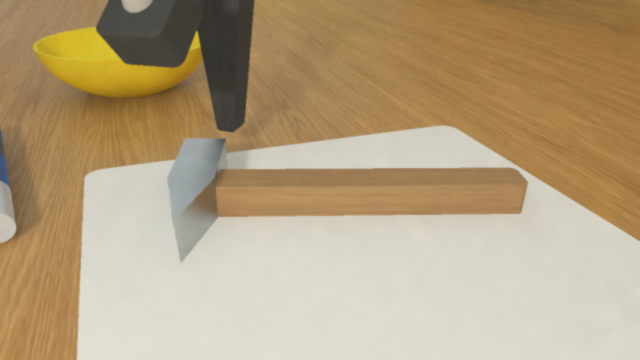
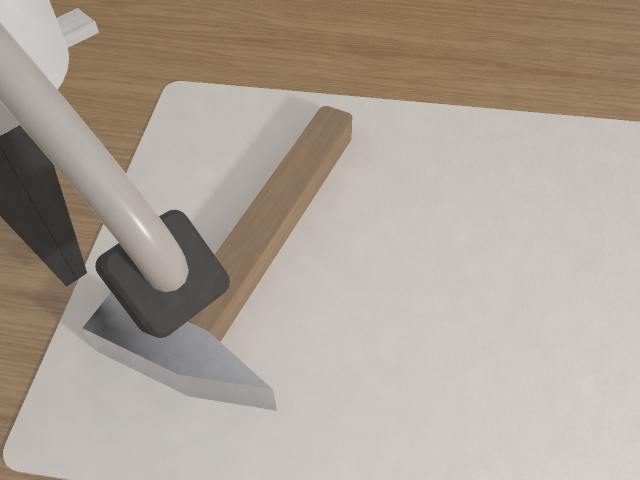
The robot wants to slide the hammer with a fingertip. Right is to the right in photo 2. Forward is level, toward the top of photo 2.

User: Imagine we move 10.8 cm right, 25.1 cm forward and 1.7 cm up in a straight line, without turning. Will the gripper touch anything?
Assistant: No.
